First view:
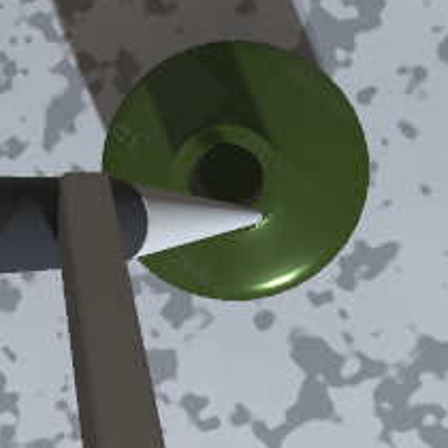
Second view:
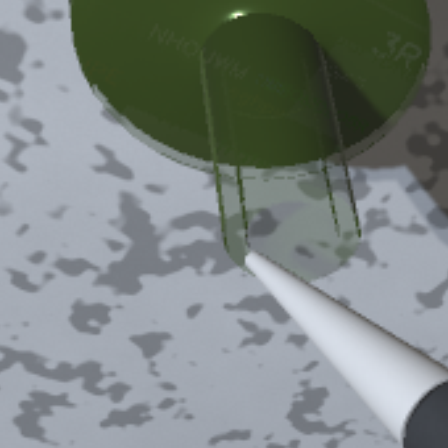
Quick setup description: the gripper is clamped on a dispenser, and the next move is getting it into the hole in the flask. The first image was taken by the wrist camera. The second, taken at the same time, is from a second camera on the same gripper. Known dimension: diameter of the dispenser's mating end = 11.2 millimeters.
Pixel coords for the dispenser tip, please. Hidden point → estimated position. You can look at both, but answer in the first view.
[256, 216]

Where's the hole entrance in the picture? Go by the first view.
[225, 180]

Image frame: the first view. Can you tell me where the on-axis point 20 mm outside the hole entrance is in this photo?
[221, 185]

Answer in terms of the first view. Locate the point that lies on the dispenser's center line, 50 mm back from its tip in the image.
[40, 223]

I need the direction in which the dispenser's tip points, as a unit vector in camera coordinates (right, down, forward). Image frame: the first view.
[0.73, 0.00, 0.69]

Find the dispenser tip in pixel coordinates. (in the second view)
[252, 258]

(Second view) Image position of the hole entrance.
[293, 236]

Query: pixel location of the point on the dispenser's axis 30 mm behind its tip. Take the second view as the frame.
[409, 392]

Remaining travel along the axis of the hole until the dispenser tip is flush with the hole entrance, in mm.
8 mm

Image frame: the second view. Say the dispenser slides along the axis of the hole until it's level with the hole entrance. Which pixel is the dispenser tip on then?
[245, 214]

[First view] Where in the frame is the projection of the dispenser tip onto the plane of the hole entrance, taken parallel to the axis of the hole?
[256, 212]

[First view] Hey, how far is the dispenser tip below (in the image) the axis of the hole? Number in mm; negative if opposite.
5

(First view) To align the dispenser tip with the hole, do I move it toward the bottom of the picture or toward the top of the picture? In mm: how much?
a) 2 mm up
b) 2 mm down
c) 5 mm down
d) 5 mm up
d

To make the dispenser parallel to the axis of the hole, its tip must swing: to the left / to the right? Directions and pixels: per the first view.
left

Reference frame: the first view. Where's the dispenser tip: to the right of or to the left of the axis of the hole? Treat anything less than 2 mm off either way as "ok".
right

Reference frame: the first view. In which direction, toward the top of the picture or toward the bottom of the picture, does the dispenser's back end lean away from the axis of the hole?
up
